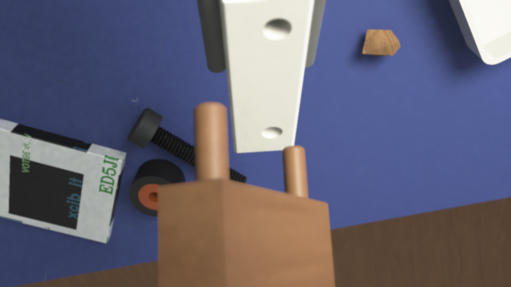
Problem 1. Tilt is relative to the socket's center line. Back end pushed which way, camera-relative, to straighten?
Toward the camera.
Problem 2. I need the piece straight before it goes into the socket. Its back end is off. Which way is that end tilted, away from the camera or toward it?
Away from the camera.
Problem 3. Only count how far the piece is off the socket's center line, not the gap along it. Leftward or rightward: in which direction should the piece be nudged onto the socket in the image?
Rightward
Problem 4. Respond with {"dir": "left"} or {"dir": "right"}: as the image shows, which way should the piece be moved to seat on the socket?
{"dir": "right"}
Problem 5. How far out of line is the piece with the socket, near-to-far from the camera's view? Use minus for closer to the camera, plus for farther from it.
-9 mm
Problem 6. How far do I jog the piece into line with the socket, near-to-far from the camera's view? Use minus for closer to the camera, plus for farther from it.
+9 mm
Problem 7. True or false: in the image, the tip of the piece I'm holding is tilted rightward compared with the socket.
True
